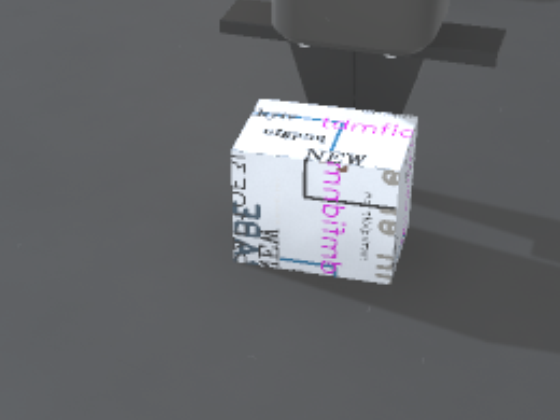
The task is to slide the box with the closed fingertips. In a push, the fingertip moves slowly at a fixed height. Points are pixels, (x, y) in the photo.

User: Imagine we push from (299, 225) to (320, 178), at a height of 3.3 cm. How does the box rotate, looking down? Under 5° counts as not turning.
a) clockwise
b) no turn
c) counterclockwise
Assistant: b

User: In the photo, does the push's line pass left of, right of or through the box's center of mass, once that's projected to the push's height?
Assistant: Through it

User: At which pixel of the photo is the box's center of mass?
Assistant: (324, 190)

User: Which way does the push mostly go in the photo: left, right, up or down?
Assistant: up
